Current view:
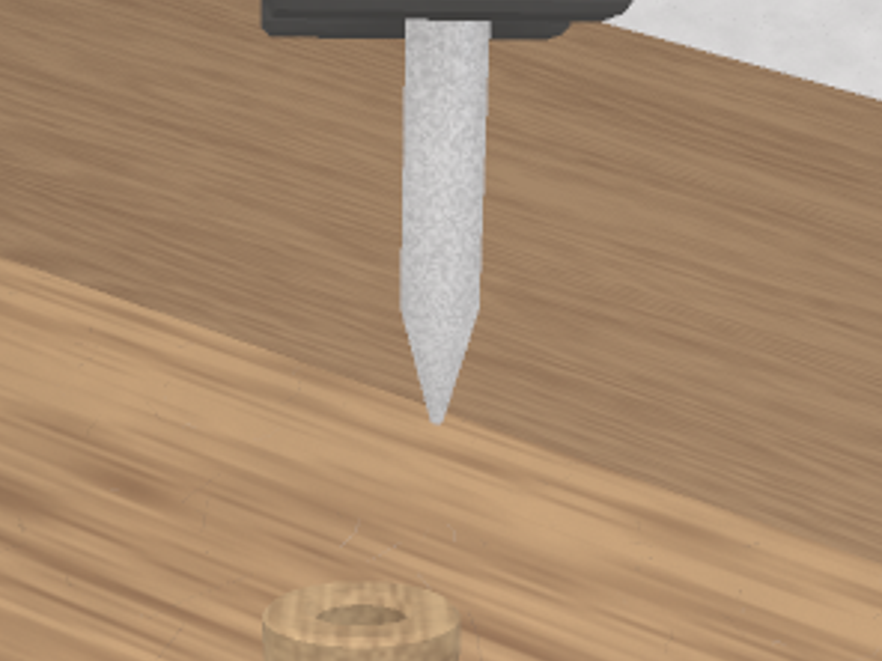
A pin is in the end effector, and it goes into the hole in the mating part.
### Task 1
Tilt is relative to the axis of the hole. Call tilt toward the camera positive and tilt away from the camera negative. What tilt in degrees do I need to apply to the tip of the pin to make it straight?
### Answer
+5°
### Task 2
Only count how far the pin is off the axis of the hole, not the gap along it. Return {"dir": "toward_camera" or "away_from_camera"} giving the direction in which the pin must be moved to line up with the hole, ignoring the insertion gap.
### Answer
{"dir": "toward_camera"}
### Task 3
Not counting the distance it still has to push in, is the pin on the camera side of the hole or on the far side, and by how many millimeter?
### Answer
On the far side, 8.1 mm.
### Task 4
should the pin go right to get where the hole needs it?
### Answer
no
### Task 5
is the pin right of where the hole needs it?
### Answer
yes
